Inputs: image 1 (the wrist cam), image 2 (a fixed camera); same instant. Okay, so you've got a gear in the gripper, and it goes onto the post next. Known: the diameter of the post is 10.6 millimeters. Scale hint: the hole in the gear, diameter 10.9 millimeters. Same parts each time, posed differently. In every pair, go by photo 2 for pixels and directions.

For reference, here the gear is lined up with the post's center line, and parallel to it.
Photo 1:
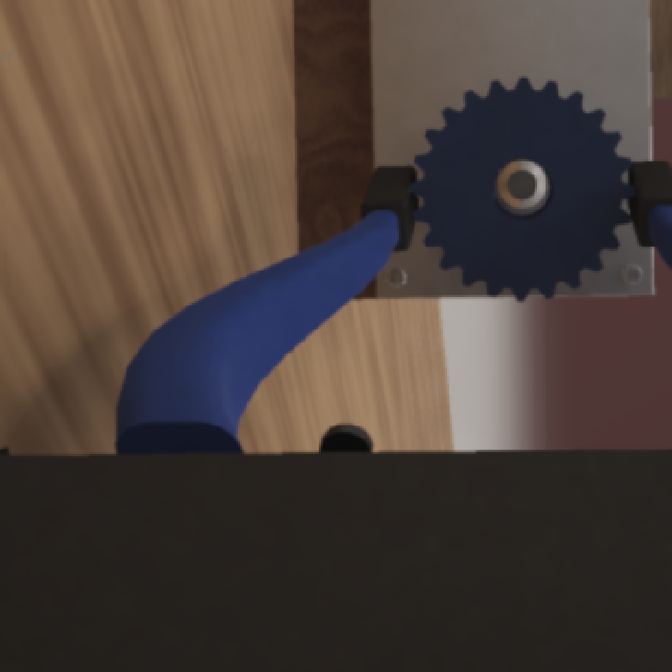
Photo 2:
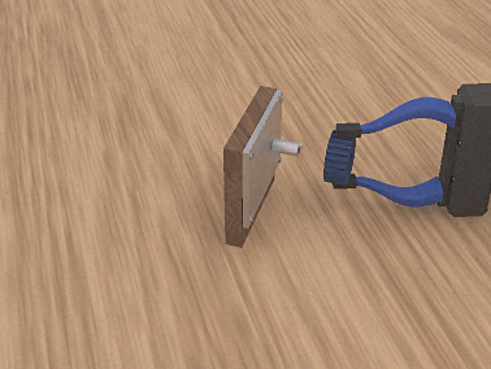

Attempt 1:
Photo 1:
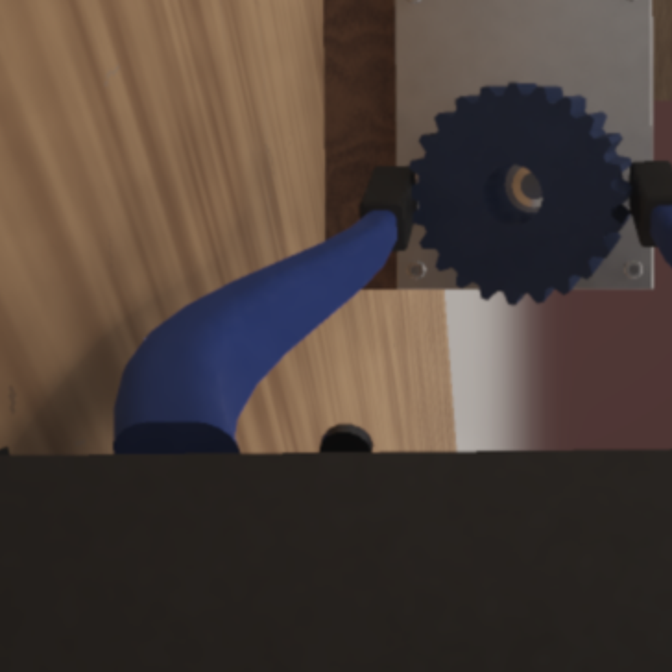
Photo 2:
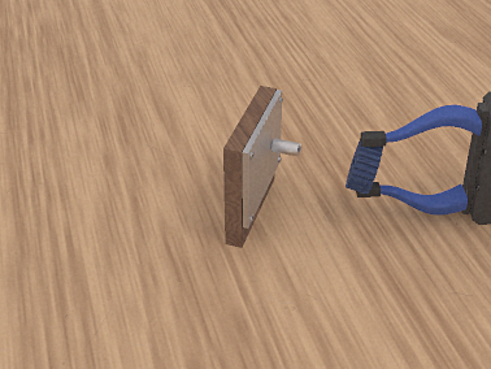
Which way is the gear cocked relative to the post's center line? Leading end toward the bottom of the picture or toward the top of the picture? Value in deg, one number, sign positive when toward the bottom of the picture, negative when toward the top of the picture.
-7
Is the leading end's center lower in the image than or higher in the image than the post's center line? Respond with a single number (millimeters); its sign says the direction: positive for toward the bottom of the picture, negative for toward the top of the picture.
1
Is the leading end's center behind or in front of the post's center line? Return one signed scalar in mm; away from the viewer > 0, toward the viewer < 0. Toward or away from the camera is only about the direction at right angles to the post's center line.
0
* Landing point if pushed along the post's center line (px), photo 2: [300, 152]

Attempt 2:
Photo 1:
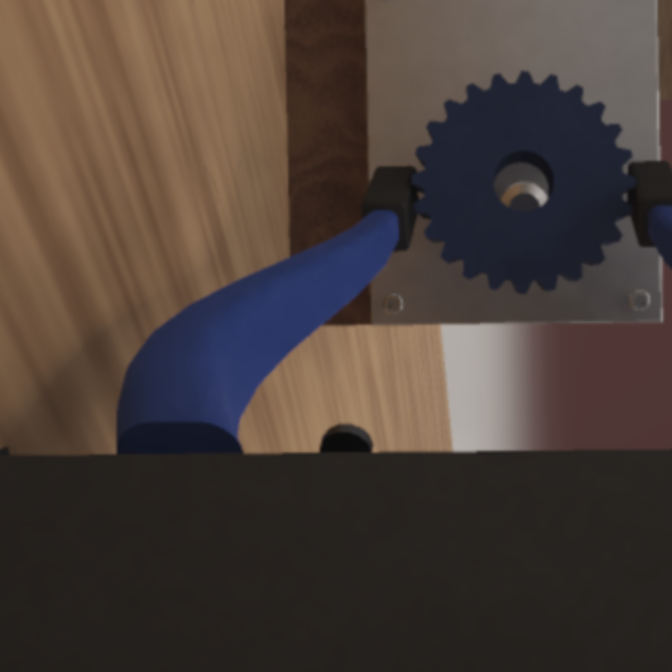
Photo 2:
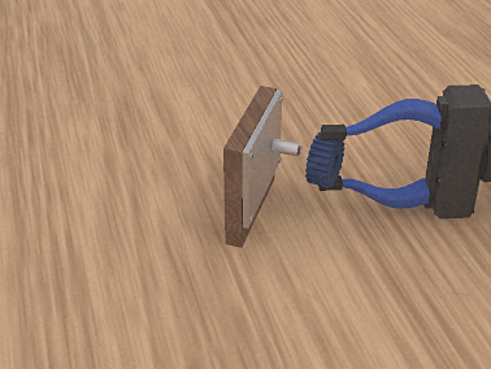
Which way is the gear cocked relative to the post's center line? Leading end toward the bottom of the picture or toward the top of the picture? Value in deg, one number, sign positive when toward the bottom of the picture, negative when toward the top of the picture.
-3
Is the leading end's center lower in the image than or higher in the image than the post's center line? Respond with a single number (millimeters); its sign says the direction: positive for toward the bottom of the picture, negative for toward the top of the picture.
3
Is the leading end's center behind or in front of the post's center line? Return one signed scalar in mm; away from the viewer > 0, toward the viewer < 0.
-3
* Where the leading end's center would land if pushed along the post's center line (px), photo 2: [299, 154]

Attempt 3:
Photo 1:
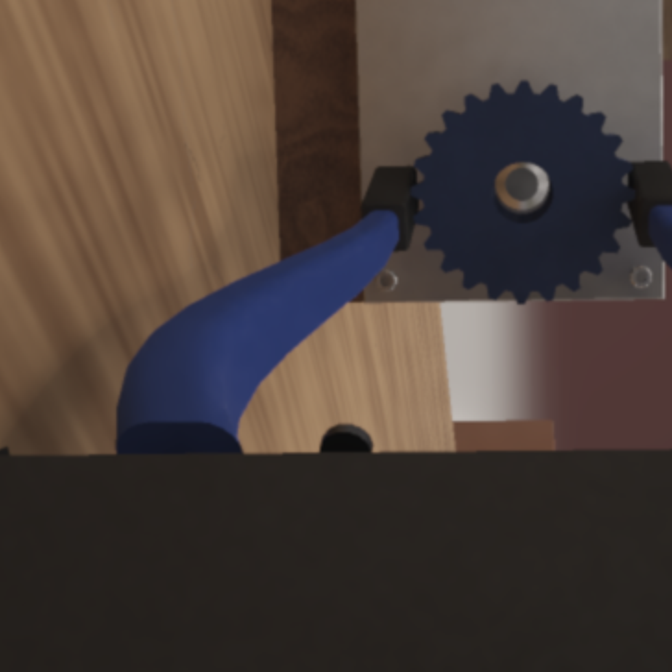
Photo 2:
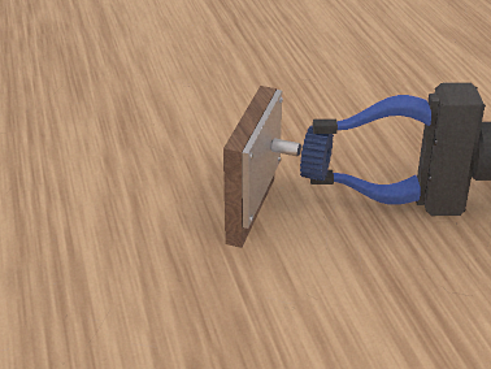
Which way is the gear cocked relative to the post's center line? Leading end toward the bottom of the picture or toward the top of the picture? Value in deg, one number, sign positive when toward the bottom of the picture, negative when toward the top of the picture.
1
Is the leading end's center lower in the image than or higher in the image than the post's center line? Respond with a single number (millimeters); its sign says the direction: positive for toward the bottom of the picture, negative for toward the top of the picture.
0
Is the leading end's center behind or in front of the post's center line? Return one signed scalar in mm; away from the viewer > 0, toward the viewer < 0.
0
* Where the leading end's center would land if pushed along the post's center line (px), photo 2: [301, 150]
